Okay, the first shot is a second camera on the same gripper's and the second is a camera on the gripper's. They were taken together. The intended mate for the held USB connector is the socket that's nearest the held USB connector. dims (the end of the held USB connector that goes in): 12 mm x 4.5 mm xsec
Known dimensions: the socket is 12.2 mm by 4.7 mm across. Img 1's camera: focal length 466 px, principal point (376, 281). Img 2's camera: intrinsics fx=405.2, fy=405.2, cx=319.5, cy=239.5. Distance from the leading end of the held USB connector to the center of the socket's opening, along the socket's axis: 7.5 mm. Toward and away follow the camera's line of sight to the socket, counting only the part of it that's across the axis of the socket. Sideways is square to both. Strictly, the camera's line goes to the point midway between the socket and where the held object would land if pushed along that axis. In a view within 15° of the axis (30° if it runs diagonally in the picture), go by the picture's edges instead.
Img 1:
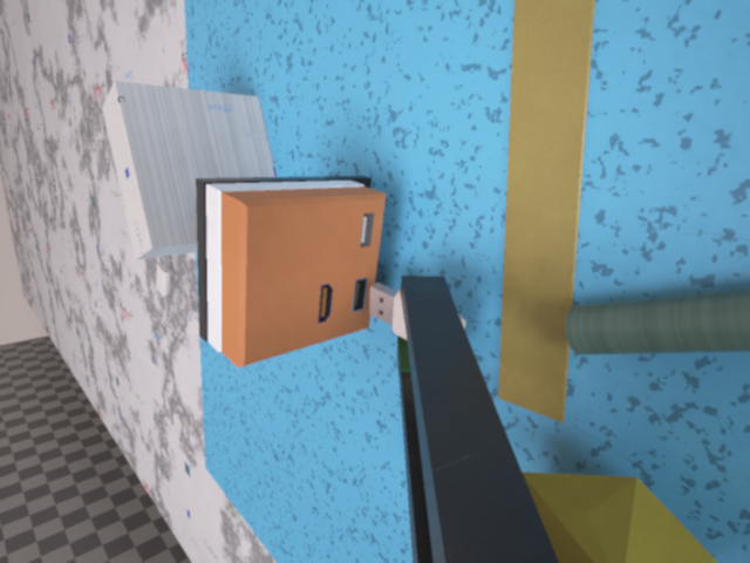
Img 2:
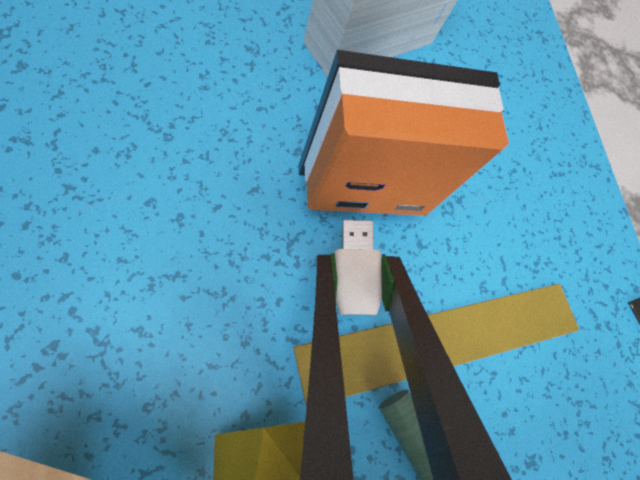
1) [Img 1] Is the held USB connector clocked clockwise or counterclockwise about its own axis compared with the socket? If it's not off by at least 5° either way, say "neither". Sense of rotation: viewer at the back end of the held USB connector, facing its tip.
counterclockwise

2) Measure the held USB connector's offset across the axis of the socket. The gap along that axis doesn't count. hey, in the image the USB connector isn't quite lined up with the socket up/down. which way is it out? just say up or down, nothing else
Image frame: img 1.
up

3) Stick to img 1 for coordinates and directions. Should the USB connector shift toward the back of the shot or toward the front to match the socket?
Toward the back

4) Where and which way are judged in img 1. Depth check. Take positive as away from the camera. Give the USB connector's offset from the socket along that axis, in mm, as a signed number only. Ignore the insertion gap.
-1

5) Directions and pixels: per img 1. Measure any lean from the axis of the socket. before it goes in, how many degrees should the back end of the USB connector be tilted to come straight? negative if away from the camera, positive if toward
+7°

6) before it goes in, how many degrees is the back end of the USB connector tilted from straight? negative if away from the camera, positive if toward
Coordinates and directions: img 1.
-7°
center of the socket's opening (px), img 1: (359, 294)
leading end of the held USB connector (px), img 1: (373, 298)
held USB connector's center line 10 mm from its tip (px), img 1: (394, 308)
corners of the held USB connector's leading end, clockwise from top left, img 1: (369, 286), (377, 281), (376, 309), (368, 314)
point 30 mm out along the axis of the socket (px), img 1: (417, 327)
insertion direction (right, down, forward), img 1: [-0.67, -0.34, 0.66]
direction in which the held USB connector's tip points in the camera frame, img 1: [-0.76, -0.34, 0.56]
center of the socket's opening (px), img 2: (352, 204)
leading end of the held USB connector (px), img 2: (357, 221)
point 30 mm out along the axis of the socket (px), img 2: (357, 275)
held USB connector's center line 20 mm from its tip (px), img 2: (357, 270)
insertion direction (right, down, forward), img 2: [-0.04, -0.94, 0.34]
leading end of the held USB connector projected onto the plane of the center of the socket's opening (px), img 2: (356, 204)
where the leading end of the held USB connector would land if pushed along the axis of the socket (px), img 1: (360, 290)

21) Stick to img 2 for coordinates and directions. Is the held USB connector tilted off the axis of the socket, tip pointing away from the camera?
no

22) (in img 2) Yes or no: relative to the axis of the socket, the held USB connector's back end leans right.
no
